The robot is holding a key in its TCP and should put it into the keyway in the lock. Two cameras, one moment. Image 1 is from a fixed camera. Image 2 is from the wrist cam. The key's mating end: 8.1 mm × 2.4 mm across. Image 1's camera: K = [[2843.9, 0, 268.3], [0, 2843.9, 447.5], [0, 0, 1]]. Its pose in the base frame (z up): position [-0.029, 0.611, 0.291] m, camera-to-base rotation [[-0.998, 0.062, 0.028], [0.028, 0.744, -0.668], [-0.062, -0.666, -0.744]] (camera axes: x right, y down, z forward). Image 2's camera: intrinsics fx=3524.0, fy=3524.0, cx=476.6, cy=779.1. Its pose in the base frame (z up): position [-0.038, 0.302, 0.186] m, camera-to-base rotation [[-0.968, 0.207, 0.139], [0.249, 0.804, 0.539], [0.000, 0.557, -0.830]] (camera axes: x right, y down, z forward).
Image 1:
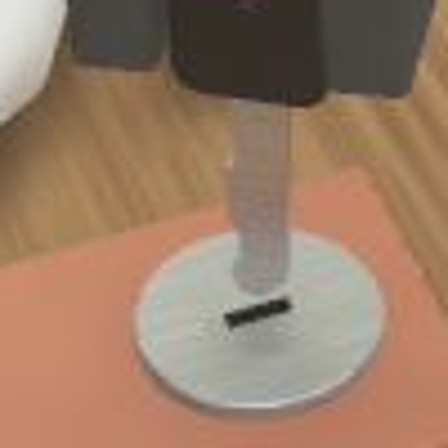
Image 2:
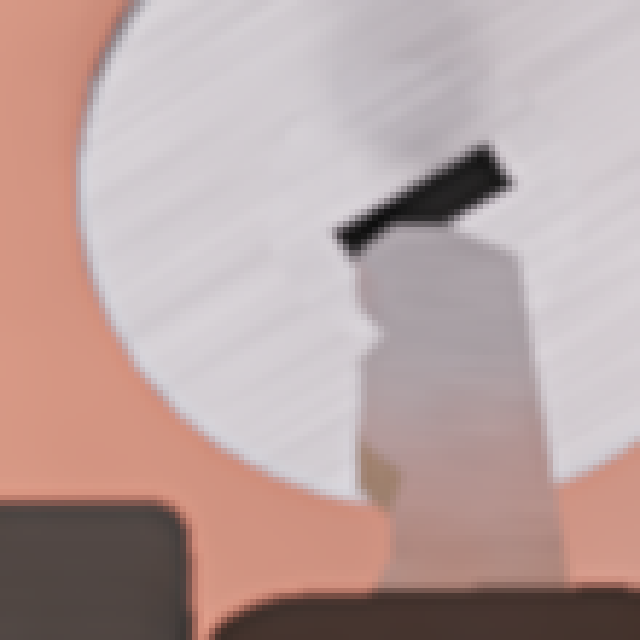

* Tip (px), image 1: (256,288)
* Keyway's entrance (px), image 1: (258,312)
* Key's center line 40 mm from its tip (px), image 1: (252,34)
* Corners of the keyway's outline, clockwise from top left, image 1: (222,315), (286,296), (293,310), (229,329)
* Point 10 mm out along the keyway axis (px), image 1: (252,254)
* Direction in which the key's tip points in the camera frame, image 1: [0.01, 0.66, 0.75]
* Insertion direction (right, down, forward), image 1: [0.06, 0.67, 0.74]
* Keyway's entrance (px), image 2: (423,208)
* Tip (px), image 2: (422,252)
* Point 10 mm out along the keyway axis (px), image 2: (420,308)
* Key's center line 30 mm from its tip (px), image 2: (458,603)
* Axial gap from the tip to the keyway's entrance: 0.0044 m
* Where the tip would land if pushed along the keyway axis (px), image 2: (423,209)
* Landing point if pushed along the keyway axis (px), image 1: (258,313)
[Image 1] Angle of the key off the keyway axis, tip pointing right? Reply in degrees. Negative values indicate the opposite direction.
-3
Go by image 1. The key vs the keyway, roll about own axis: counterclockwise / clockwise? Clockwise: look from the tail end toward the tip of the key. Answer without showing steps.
Clockwise
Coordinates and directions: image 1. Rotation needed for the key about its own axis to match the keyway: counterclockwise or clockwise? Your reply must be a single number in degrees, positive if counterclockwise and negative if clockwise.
32
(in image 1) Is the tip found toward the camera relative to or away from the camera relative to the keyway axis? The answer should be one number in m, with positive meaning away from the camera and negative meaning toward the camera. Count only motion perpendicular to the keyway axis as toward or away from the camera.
-0.0001
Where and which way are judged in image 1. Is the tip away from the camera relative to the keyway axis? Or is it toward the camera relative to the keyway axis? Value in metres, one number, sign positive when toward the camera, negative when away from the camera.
0.0001
